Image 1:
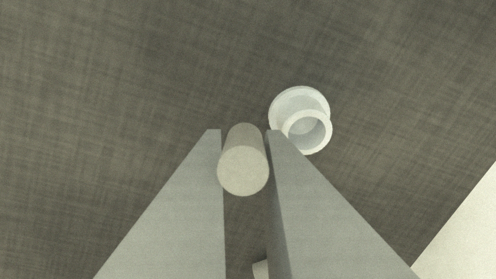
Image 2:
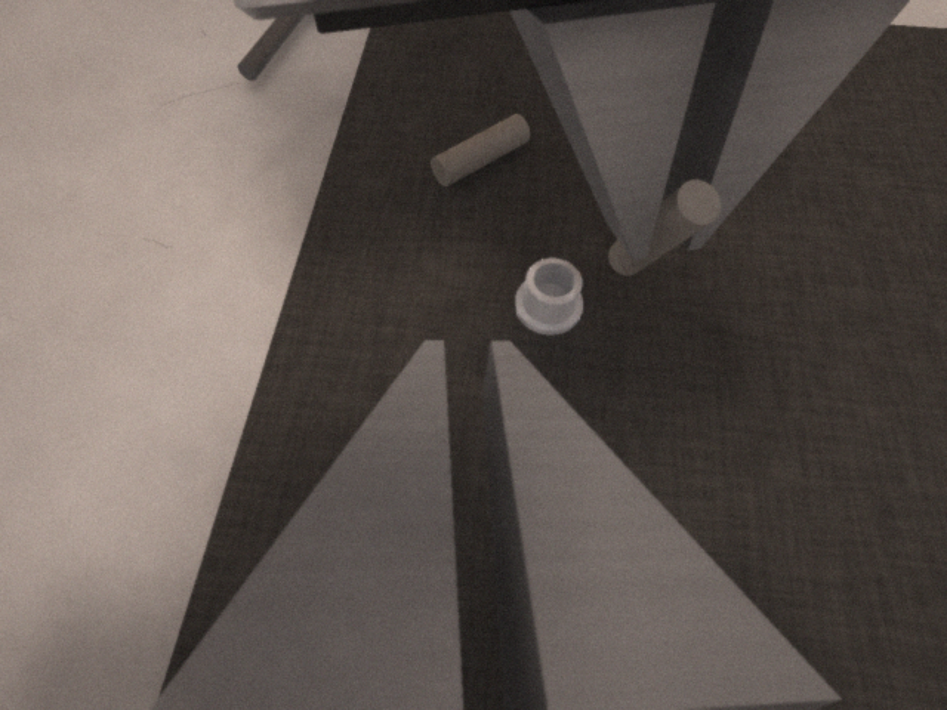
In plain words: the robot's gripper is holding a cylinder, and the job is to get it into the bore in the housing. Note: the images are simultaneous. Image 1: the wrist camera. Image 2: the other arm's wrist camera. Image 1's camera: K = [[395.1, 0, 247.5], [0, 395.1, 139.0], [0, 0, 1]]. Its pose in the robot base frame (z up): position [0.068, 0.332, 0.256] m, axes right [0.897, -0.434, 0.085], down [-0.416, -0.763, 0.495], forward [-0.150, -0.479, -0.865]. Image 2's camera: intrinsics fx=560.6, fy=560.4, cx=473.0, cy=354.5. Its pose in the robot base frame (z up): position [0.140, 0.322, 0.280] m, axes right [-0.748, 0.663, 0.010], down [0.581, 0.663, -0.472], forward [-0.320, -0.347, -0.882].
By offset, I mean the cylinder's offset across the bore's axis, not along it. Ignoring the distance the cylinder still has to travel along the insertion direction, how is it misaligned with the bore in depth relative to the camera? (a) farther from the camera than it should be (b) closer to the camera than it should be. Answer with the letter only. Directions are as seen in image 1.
b

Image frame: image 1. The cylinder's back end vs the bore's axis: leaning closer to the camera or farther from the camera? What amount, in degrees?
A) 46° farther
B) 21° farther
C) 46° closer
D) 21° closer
D

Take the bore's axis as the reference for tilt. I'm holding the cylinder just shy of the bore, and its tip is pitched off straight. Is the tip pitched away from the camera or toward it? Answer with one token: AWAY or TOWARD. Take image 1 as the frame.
AWAY

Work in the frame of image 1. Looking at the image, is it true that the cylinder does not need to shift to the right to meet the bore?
No

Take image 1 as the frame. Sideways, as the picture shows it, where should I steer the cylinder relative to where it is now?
Further right
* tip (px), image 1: (244, 140)
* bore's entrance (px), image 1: (307, 133)
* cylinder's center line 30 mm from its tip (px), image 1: (243, 168)
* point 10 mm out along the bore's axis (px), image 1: (315, 152)
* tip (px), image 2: (625, 257)
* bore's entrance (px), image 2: (554, 279)
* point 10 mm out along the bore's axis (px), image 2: (560, 255)
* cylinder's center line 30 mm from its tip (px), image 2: (692, 207)
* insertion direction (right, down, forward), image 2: [-0.01, 0.47, 0.88]
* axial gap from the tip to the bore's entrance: 5.2 mm
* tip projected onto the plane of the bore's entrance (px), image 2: (620, 270)
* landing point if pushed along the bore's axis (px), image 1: (243, 130)
